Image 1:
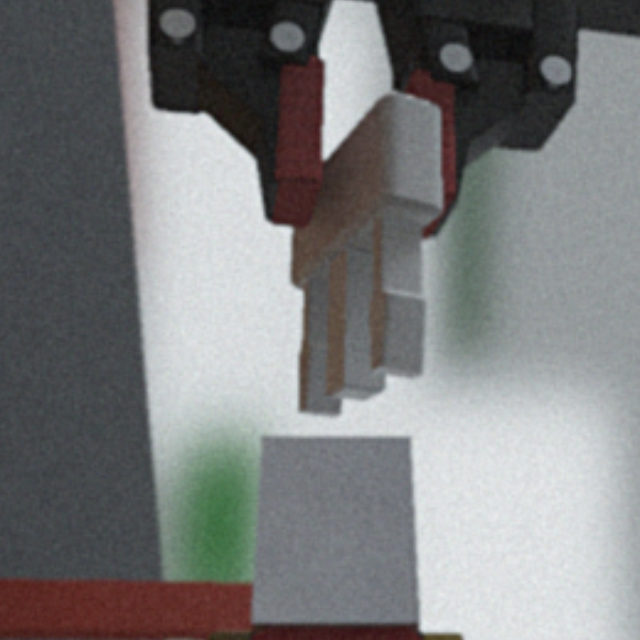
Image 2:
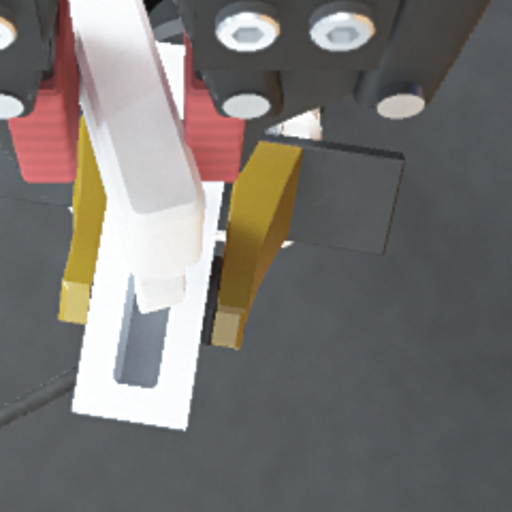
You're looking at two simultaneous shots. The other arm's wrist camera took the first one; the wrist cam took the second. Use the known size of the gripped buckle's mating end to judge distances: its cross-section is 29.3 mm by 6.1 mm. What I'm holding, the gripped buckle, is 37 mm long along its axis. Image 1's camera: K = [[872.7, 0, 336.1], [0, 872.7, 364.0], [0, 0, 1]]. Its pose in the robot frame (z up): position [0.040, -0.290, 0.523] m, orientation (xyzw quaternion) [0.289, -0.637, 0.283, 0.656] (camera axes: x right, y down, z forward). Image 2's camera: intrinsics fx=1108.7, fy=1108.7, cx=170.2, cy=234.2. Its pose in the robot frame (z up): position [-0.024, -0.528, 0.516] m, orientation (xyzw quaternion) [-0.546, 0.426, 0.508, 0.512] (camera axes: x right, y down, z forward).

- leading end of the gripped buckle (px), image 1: (355, 395)
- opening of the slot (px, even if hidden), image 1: (336, 506)
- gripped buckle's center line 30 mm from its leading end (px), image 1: (359, 194)
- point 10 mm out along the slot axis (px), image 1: (336, 439)
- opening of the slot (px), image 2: (150, 287)
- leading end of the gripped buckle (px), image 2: (137, 223)
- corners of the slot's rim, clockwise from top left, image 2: (143, 186), (188, 193), (157, 390), (111, 382)
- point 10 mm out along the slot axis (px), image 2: (147, 279)
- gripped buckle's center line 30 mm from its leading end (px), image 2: (130, 115)
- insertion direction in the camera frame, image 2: [0.02, 0.15, 0.99]
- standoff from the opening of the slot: 12.8 mm
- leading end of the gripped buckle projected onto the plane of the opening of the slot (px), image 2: (141, 236)
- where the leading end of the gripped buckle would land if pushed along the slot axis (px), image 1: (356, 483)

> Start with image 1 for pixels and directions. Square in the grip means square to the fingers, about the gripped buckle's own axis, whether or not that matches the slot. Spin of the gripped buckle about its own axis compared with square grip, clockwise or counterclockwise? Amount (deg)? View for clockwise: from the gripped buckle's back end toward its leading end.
counterclockwise, 16°

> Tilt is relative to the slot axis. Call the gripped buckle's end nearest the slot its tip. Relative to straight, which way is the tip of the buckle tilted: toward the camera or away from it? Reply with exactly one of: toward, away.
away

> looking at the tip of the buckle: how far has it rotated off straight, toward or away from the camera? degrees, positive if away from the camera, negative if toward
+15°

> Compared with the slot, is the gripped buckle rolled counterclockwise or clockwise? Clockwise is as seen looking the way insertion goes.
counterclockwise

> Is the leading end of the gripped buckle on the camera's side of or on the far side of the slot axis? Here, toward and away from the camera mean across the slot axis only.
camera's side

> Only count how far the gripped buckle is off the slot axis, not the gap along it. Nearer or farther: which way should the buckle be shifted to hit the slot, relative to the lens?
Farther

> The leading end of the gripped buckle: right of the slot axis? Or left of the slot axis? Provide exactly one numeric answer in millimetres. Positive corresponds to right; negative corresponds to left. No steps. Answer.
2.6

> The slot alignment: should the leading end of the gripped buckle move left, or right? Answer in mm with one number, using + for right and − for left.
-2.6

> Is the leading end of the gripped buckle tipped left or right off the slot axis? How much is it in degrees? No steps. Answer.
left, 2°

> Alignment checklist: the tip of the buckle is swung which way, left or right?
left

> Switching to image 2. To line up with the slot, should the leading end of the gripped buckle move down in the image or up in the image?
down
